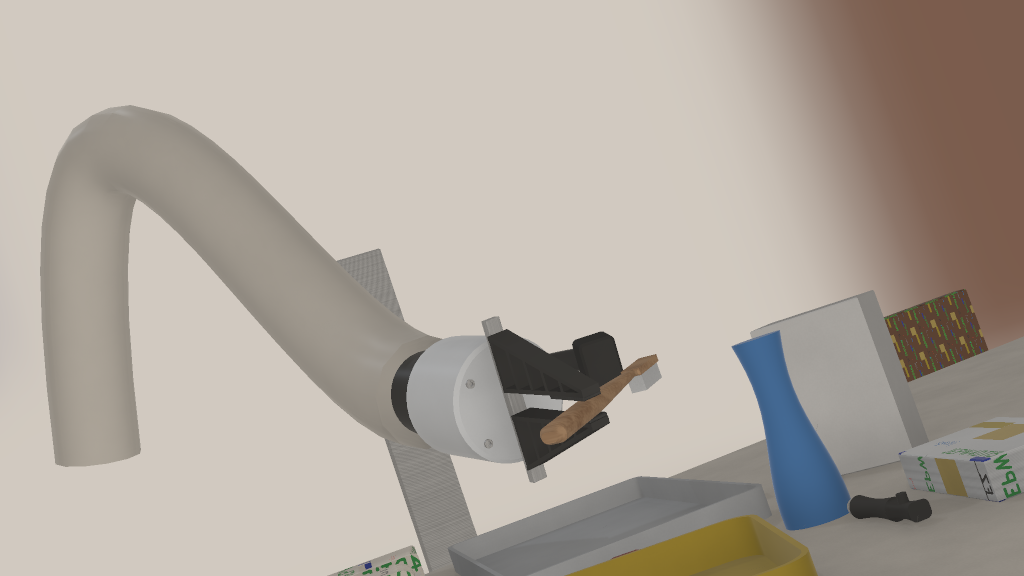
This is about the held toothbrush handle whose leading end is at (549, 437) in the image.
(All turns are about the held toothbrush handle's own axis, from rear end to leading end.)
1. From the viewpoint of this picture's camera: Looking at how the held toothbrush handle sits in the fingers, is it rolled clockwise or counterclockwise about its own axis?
Counterclockwise
